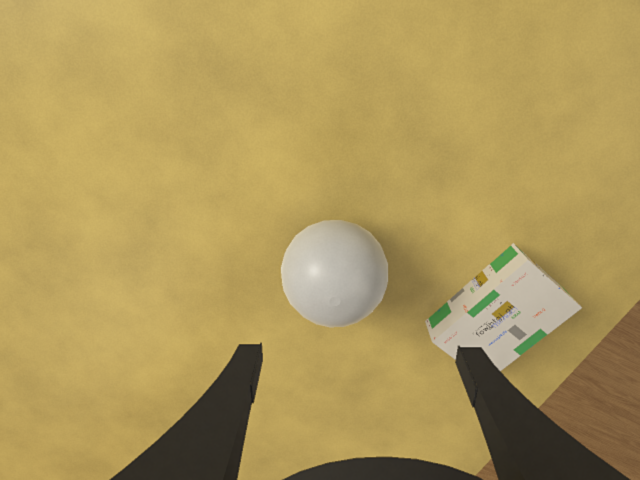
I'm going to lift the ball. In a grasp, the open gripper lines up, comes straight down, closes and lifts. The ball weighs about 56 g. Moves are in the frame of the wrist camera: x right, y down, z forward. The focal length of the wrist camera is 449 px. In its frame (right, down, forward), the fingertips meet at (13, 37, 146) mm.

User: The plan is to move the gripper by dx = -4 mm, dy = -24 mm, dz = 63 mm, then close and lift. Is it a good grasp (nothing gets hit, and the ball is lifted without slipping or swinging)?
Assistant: No.
